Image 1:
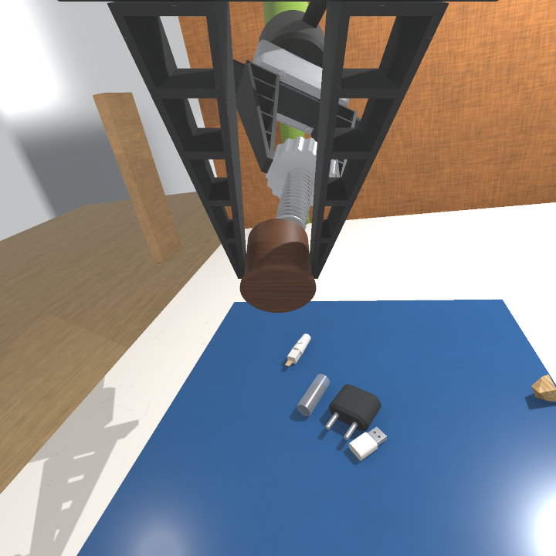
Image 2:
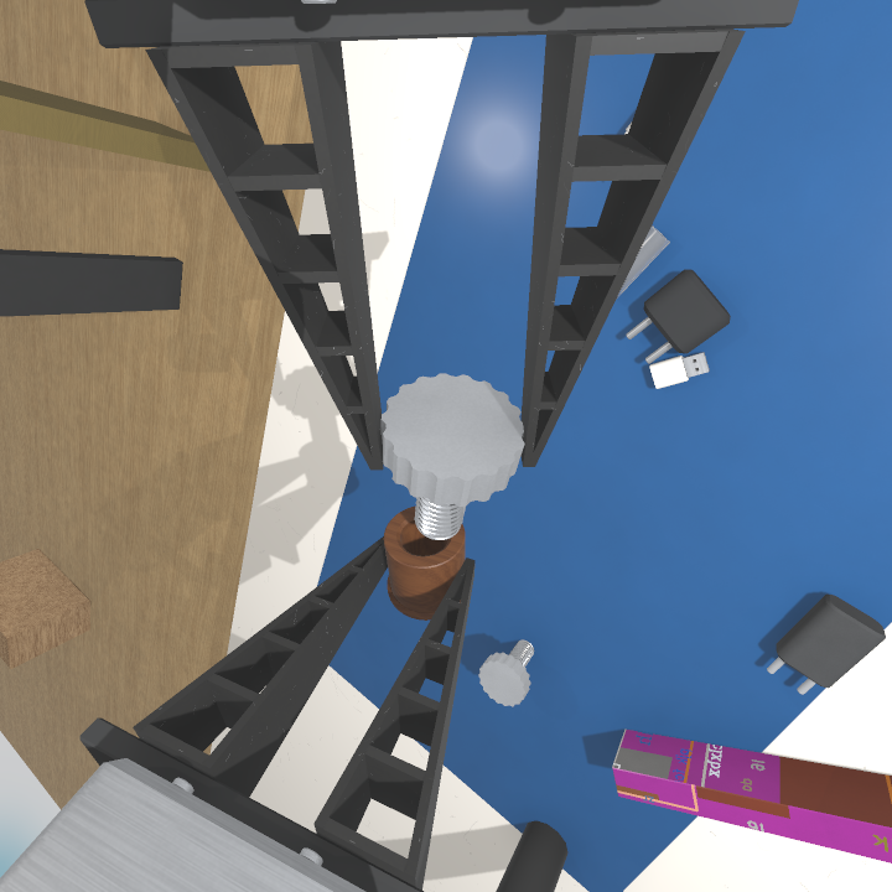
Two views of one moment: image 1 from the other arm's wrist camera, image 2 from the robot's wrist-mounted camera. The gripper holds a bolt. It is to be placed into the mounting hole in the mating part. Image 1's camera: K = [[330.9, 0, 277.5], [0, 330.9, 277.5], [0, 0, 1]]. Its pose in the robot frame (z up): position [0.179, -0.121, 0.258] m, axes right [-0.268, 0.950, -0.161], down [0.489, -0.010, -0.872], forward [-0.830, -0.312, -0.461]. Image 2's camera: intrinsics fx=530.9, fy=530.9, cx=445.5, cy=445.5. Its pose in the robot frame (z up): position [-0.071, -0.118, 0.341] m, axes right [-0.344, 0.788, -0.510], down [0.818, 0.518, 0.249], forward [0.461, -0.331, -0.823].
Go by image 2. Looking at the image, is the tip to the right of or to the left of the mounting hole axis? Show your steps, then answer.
Tip at (438, 520), mounting hole at (424, 534)
Gap along the axis ≈ 9.5 mm
Pushed straight in, it lands at (439, 539)
Its miss has a component of 14.5 px to the right
Scale that way ≈ 2.9 px/mm
Offset = 14.5 / 2.9 = 5.0 mm
Answer: right
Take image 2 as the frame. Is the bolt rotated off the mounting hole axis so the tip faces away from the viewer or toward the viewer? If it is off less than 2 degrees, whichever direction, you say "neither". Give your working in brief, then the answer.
Tip at (438, 520)
30 mm back along its center line: (447, 464)
If it were straight, that would be at (434, 453)
The difference has a component of 10.7 px toward the viewer
At about 2.3 px/mm, that's 10.7 / 2.3 = 4.7 mm
Its tail end leans asin(4.7 / 30) = 9° that way, so its tip points away from the viewer
Answer: away
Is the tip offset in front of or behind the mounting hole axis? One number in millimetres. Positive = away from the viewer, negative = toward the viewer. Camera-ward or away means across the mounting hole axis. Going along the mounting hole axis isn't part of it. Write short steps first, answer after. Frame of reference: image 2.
Image 2: tip at (438, 520), mounting hole at (424, 534)
Image 1: tip at (289, 227), mounting hole at (277, 241)
Let g be the gap along the axis, d the offset away from image 2's camera, and s the offset to the right in image 2
s ≈ 5.0 mm
In image 2 it looks 3.9 mm out along the axis: 0.64 g + 0.77 d - 0.02 s = 3.9
In image 1 it looks 6.7 mm out along the axis: 0.68 g - 0.65 d - 0.33 s = 6.7
Solving: g = 9.6 mm, d = -2.8 mm
Answer: -2.8
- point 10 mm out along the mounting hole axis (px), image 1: (277, 227)
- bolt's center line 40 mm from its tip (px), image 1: (300, 176)
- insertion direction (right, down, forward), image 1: [0.00, 0.76, -0.65]
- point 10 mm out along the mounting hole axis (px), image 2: (422, 514)
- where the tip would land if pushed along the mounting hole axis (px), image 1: (290, 241)
